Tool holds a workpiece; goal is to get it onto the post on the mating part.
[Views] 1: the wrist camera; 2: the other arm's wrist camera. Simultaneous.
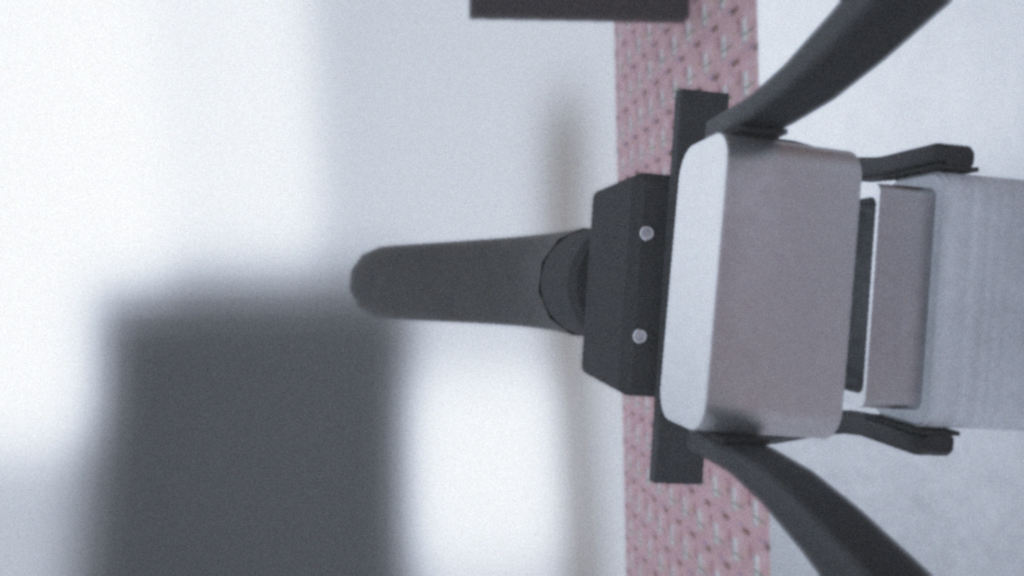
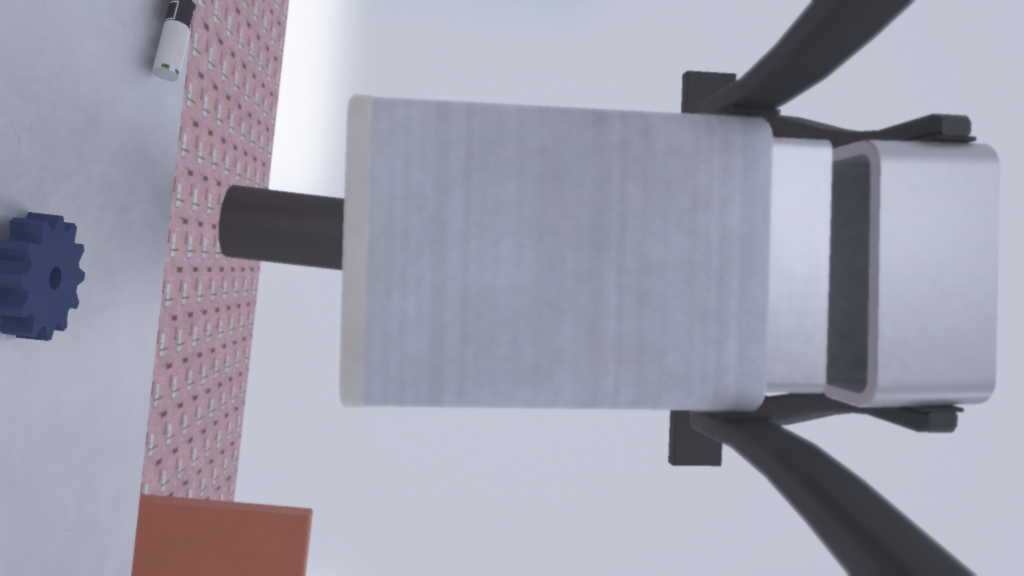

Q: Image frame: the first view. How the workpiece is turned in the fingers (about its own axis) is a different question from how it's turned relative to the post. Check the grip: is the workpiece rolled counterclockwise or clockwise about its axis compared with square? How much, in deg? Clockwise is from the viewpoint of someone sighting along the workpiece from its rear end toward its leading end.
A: 0°

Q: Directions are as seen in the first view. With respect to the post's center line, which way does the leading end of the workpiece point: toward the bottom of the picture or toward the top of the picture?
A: Down

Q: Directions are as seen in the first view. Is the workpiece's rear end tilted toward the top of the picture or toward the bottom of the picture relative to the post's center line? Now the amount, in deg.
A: 2° up

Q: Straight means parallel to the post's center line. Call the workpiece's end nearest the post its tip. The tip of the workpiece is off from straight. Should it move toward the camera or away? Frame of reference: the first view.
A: toward

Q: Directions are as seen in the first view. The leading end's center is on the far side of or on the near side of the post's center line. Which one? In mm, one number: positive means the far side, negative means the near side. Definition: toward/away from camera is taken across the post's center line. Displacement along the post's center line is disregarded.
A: -11.1

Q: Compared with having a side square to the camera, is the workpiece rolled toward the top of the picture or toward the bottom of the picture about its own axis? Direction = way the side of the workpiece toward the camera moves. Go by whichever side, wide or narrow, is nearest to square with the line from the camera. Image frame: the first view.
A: Up

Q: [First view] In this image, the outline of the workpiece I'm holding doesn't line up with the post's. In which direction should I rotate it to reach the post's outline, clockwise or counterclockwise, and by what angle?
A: Clockwise, 2°.

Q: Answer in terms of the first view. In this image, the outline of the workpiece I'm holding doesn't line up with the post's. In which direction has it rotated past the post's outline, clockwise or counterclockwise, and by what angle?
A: Counterclockwise, 2°.
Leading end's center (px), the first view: (818, 294)
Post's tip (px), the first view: (851, 294)
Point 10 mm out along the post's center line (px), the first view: (799, 291)
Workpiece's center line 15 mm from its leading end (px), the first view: (732, 285)
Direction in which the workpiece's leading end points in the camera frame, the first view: [0.98, 0.10, 0.15]
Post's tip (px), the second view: (808, 267)
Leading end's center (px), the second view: (844, 274)
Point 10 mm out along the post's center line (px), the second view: (866, 269)
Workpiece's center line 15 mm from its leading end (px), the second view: (922, 274)
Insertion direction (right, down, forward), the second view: [-0.99, -0.03, -0.11]
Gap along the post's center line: 12.5 mm
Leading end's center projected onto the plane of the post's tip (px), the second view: (777, 271)
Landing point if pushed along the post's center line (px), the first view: (889, 299)

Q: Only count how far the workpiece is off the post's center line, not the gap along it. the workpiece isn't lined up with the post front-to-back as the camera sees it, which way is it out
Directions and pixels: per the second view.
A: back, away from the camera

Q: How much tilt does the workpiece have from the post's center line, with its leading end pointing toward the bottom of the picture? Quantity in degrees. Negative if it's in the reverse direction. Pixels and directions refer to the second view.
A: +2
